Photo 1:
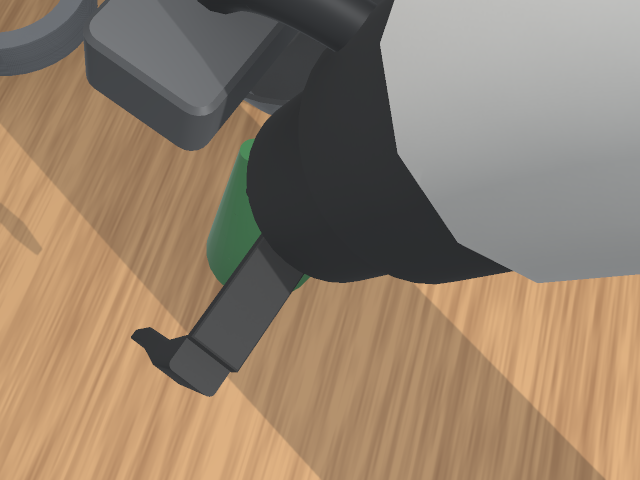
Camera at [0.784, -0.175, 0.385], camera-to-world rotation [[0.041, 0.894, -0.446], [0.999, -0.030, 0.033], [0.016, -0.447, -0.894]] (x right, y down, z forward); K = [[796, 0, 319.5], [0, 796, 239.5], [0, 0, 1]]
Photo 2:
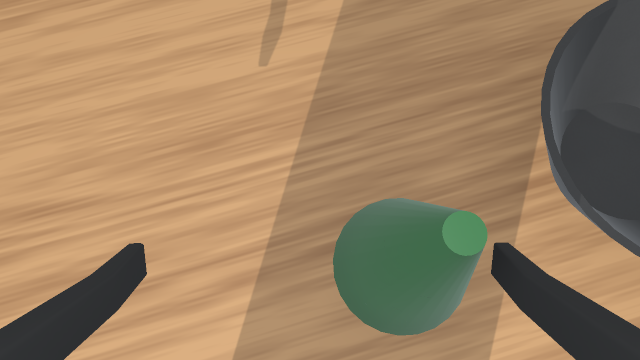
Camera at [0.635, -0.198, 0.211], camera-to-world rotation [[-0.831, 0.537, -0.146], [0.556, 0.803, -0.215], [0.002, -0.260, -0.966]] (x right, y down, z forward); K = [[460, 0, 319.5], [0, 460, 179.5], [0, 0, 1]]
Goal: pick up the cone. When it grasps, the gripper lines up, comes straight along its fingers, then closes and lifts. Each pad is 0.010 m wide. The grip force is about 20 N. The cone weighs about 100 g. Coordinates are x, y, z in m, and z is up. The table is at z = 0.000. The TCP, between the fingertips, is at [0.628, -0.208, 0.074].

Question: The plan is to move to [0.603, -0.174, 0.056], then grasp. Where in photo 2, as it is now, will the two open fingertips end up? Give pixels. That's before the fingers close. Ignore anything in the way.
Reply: [285, 308] and [599, 307]

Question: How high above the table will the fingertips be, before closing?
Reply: 0.056 m

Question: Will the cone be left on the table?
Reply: Yes.

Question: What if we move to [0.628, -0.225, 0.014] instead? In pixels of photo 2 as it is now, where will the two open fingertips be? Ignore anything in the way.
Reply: [178, 240] and [417, 240]

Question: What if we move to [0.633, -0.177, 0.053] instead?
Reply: [202, 356] and [519, 355]

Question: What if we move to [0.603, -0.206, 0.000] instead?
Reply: [256, 248] and [480, 247]

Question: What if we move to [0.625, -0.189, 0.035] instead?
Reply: [216, 309] and [493, 309]

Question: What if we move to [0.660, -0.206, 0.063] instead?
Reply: [70, 328] and [403, 327]

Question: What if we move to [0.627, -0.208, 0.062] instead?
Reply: [161, 261] and [480, 261]
